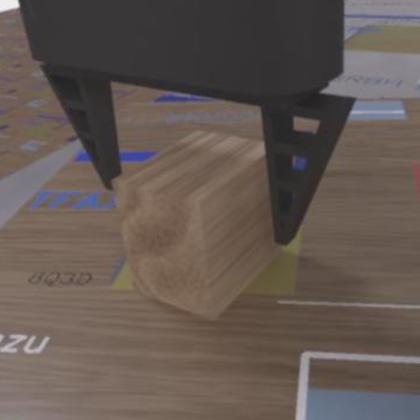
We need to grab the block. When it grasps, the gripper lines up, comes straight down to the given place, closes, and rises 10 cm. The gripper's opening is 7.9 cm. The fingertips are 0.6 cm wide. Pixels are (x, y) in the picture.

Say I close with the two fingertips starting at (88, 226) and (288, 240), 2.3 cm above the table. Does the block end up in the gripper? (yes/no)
yes
